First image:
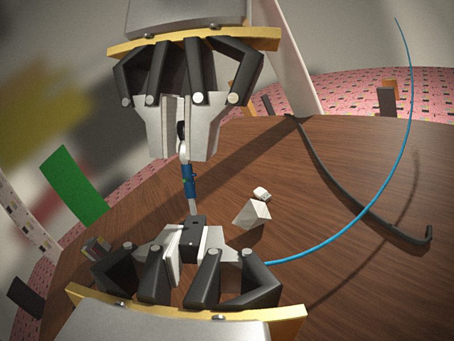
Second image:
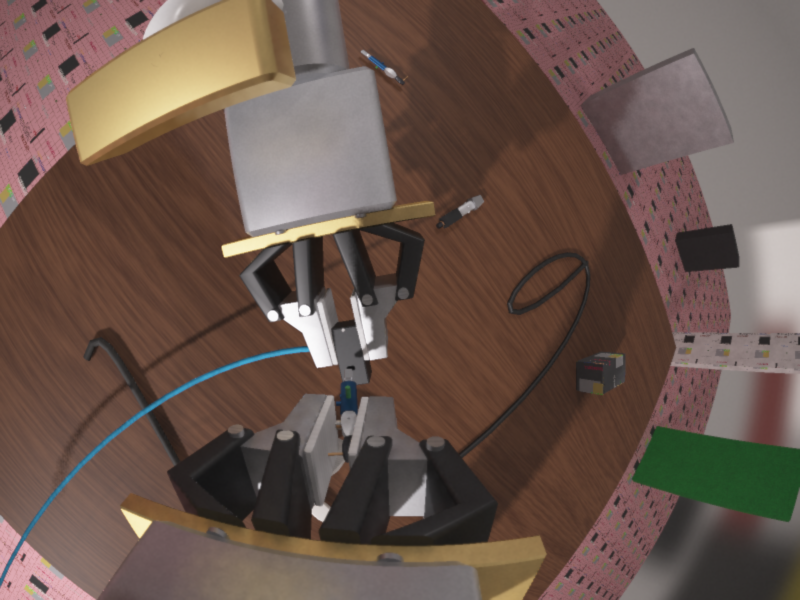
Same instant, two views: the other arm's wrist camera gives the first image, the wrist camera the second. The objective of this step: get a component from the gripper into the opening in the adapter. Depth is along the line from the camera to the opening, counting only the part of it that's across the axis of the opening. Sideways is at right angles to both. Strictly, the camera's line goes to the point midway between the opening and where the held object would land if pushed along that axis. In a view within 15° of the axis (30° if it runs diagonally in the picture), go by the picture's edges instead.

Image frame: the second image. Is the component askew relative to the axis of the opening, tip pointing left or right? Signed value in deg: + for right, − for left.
-12
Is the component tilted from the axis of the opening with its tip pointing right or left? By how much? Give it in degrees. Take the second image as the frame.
12° left
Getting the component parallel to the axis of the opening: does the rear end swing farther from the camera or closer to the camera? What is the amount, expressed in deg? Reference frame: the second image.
8° closer
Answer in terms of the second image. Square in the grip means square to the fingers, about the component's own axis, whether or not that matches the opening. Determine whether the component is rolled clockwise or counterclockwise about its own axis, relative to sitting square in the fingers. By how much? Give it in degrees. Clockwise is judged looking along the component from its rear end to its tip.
Hard to tell from this view: probably between 28° clockwise and 5° counterclockwise. I'd look again from closer, or from another side.
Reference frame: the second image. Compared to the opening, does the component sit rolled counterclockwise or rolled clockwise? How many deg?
Unclear from this view: probably between 13° clockwise and 20° counterclockwise. A closer look or another angle would help.
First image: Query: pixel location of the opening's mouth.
(195, 222)
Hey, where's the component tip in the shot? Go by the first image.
(193, 214)
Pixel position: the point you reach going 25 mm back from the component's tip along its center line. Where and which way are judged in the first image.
(187, 172)
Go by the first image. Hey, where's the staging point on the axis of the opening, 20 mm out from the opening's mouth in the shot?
(192, 194)
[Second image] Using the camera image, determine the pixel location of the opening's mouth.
(350, 368)
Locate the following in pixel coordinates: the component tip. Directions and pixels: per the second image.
(348, 370)
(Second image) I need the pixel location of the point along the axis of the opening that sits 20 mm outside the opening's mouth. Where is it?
(344, 384)
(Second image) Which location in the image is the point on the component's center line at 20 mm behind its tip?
(348, 398)
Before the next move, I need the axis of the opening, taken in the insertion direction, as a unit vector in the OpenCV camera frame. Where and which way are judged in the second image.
[0.00, -0.14, 0.99]
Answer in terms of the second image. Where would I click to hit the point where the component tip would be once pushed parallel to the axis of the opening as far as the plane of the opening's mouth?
(350, 365)
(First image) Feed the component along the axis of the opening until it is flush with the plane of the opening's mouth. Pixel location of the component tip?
(195, 223)
